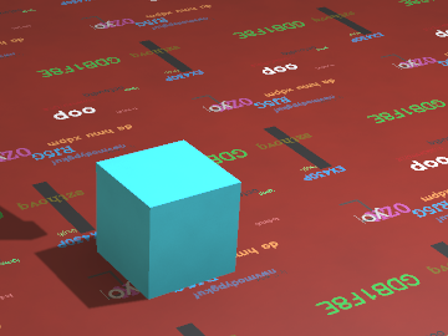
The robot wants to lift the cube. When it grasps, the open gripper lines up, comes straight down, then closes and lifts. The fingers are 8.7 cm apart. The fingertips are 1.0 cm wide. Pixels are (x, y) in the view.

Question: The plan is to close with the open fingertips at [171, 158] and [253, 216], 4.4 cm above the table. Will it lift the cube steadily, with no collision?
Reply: Yes.
